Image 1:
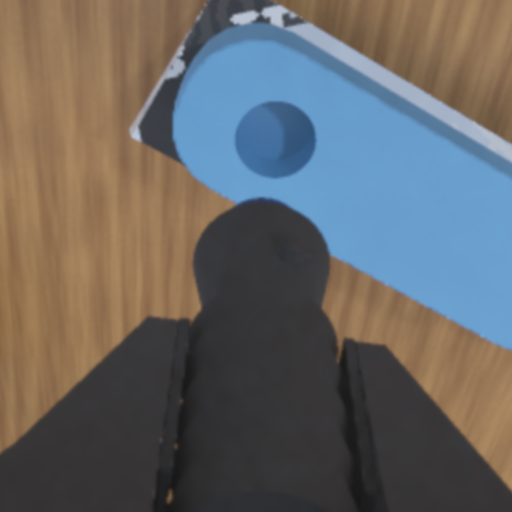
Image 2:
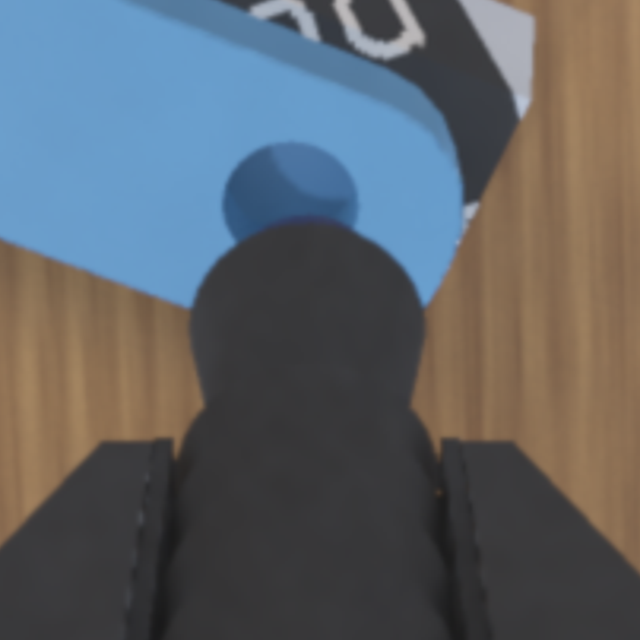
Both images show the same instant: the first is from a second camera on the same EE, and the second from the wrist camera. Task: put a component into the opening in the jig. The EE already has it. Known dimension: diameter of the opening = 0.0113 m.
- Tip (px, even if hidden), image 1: (261, 236)
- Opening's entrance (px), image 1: (275, 140)
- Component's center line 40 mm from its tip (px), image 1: (261, 434)
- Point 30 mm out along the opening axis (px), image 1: (278, 232)
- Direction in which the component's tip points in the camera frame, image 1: [0.00, -0.46, 0.89]
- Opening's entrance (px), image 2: (290, 206)
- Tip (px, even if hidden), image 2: (307, 282)
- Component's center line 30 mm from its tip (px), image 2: (307, 515)
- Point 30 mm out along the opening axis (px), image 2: (286, 378)
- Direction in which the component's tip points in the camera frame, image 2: [0.00, -0.46, 0.89]
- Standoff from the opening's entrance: 23.2 mm
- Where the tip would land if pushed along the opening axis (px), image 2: (307, 160)
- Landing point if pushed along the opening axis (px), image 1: (261, 166)
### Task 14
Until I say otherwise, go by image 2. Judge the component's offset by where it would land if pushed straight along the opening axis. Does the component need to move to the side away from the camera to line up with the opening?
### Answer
Yes
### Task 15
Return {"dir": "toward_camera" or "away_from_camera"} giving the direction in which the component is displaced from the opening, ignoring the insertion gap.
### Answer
{"dir": "toward_camera"}
